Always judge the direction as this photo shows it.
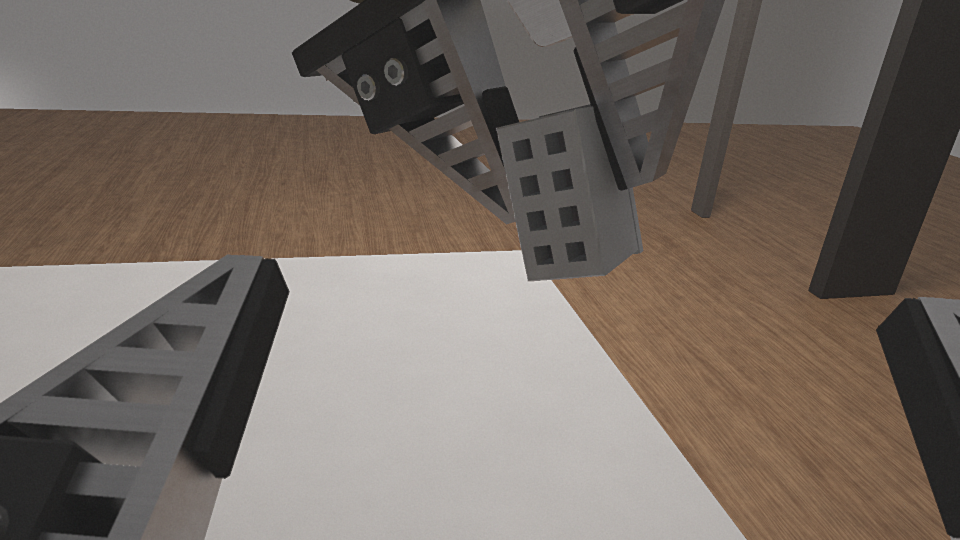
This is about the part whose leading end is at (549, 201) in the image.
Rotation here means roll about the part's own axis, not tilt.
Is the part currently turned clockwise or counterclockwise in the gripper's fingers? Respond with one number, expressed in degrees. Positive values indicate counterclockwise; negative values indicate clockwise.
-8
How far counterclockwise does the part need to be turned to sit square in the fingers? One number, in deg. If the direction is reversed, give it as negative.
+8
